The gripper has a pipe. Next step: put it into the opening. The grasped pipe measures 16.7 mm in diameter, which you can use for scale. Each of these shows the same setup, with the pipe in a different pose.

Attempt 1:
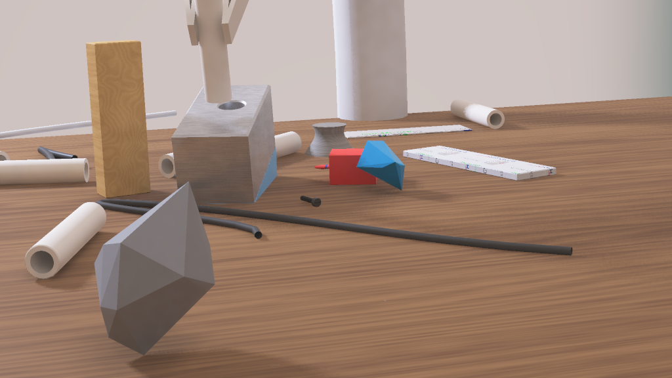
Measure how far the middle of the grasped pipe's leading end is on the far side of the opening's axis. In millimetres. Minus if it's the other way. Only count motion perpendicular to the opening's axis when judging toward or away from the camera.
-16

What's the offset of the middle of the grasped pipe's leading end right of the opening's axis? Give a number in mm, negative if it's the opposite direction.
-8
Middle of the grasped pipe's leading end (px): (218, 98)

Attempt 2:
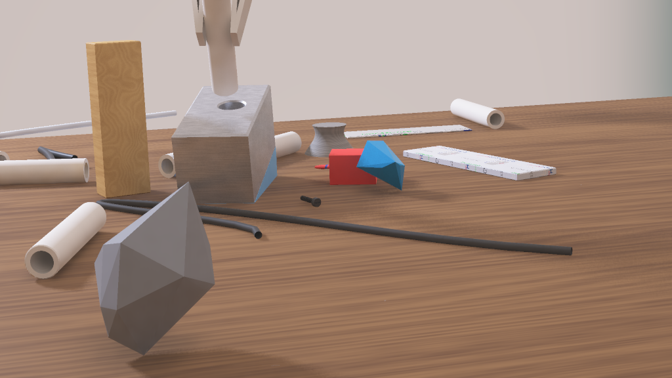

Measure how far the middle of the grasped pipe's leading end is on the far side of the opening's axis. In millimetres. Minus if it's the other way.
-3

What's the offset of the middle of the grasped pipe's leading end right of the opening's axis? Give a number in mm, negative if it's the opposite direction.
-3
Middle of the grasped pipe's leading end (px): (225, 88)

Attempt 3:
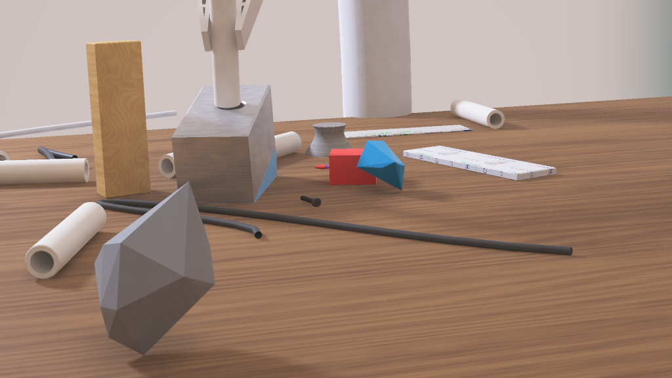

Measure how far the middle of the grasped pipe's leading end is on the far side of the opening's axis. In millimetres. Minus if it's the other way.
1

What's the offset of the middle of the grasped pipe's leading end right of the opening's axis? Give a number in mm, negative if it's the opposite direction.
-3
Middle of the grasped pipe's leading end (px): (227, 103)
